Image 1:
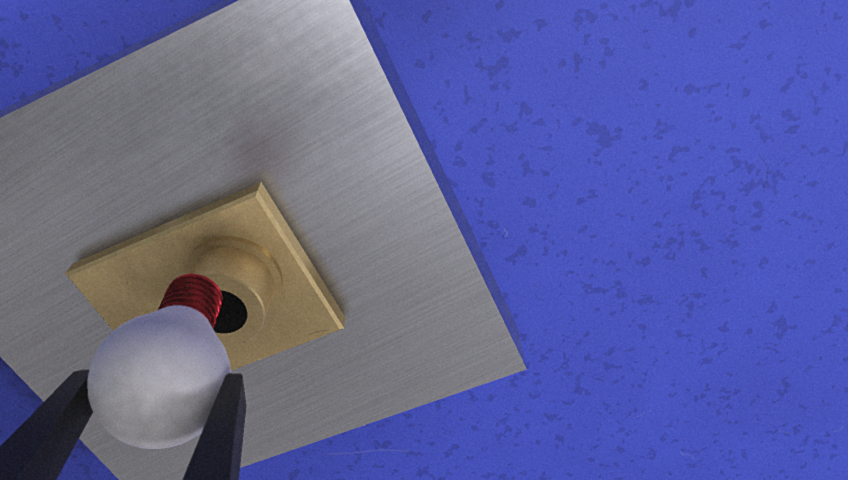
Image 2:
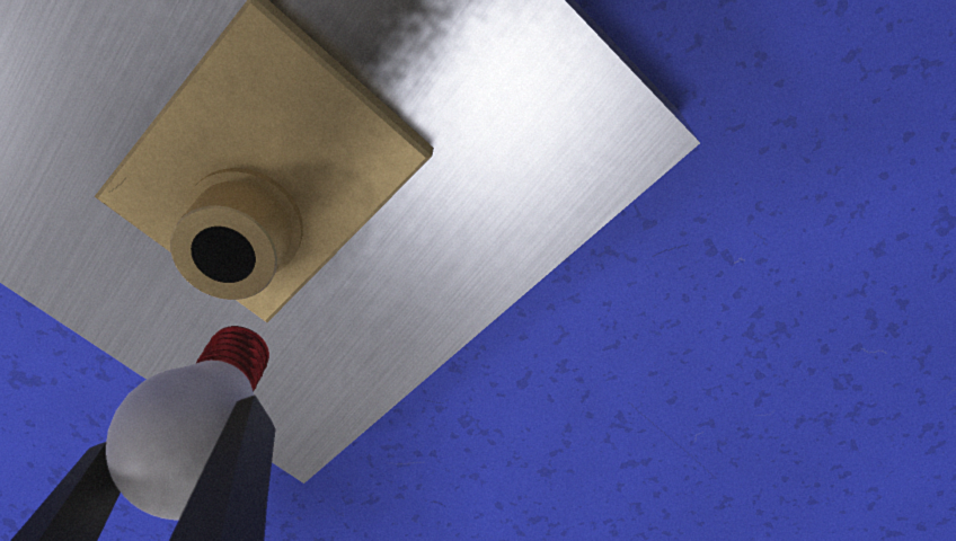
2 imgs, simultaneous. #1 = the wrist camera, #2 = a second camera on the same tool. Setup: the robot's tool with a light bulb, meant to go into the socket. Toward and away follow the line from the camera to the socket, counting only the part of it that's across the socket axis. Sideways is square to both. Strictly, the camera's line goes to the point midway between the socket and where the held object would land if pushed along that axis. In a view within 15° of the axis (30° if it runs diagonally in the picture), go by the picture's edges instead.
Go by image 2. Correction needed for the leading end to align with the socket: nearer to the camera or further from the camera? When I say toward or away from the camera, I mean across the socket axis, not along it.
nearer
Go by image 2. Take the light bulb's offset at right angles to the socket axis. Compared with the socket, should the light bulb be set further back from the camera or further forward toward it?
Further forward
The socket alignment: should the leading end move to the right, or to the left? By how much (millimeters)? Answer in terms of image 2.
left, 12 mm
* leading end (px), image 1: (195, 294)
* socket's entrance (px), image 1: (220, 312)
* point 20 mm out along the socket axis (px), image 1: (198, 365)
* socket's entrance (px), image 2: (223, 255)
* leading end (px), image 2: (240, 349)
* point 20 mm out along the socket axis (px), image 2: (189, 307)
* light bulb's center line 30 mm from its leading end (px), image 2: (180, 455)
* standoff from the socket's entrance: 14 mm
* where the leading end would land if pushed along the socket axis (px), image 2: (259, 312)
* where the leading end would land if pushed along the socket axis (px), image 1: (211, 261)
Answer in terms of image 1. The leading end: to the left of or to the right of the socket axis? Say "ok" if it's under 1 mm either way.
left
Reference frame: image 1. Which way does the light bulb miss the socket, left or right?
left
